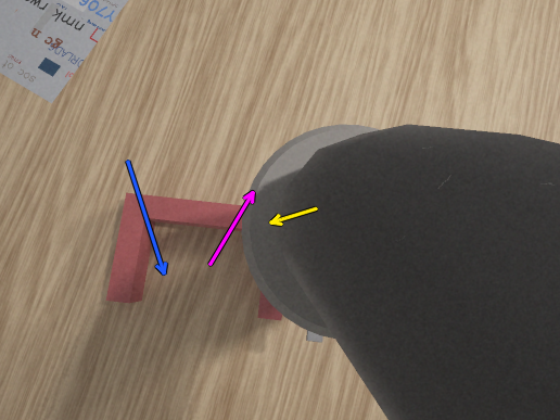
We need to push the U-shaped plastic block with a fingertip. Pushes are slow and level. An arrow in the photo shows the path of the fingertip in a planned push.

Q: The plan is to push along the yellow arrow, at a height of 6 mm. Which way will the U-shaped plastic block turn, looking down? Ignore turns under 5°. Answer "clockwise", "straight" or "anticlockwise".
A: straight

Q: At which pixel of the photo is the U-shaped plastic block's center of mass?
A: (207, 240)

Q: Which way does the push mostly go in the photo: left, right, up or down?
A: left

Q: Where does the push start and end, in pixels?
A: From (316, 208) to (271, 222)
